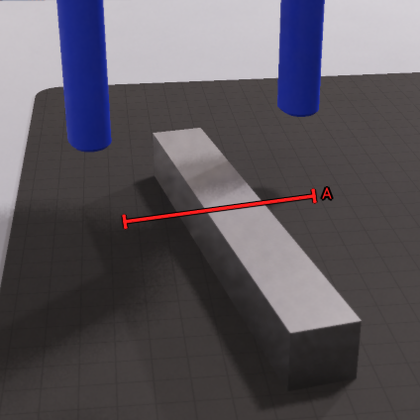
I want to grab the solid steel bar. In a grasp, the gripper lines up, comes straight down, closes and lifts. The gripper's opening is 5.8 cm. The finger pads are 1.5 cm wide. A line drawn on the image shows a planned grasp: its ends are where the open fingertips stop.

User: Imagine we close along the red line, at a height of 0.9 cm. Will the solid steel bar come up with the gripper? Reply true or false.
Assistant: true
